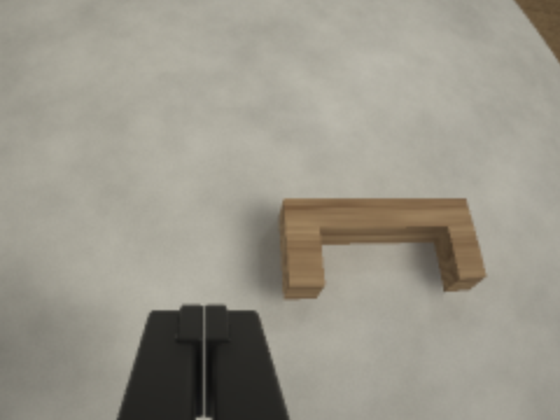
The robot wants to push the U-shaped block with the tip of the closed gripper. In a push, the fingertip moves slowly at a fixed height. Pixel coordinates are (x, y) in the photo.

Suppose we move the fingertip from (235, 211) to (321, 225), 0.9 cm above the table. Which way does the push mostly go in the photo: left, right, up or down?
right

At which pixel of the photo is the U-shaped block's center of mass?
(381, 235)

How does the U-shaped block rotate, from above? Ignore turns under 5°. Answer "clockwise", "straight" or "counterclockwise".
straight
